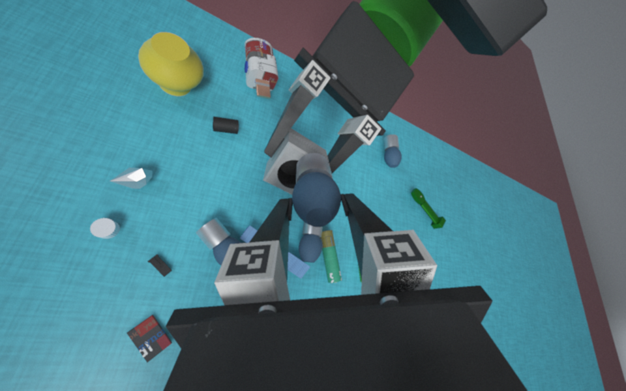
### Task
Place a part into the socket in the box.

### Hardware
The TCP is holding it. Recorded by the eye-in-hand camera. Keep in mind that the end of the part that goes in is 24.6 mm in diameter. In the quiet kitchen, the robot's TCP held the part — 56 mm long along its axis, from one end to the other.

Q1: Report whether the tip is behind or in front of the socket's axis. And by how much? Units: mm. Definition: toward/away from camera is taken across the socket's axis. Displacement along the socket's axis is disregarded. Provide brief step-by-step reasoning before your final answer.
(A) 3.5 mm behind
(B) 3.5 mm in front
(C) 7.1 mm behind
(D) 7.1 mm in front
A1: Tip at [312, 167], socket at [294, 174]
Gap along the axis ≈ 2.2 mm
Pushed straight in, it lands at [312, 165]
Its miss has a component of 8.2 px toward the viewer
Scale that way ≈ 1.15 px/mm
Offset = 8.2 / 1.15 = 7.1 mm
=> D

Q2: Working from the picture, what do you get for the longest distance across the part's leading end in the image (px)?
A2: 32

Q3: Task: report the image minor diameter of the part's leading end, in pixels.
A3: 28

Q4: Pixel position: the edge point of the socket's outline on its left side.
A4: [277, 175]

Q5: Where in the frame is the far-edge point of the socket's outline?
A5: [295, 188]

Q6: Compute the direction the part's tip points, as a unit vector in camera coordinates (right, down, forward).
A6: [-0.06, -0.59, 0.80]

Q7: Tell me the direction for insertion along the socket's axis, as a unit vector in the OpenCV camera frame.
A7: [-0.06, -0.59, 0.80]

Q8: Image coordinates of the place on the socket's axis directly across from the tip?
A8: [294, 176]

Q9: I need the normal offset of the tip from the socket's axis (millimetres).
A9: 16.0
